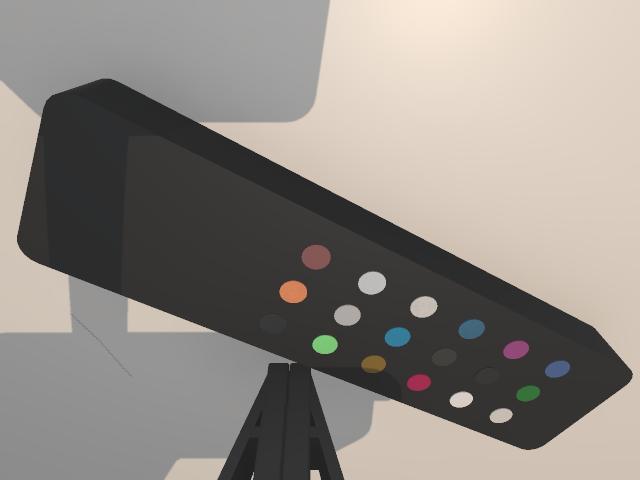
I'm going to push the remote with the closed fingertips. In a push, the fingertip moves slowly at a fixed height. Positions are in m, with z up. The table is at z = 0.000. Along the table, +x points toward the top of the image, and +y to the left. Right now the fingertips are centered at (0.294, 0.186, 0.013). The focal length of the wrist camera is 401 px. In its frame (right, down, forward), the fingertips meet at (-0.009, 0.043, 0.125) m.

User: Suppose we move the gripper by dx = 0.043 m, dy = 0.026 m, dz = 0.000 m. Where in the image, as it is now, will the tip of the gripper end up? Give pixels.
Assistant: (184, 265)

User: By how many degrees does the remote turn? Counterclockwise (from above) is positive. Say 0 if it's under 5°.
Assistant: -13

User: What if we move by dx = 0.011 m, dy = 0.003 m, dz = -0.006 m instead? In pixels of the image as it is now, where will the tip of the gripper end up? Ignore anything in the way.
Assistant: (280, 341)

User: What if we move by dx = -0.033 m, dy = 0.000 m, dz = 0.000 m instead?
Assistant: (294, 444)

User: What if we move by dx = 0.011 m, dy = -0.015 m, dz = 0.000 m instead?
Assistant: (338, 353)
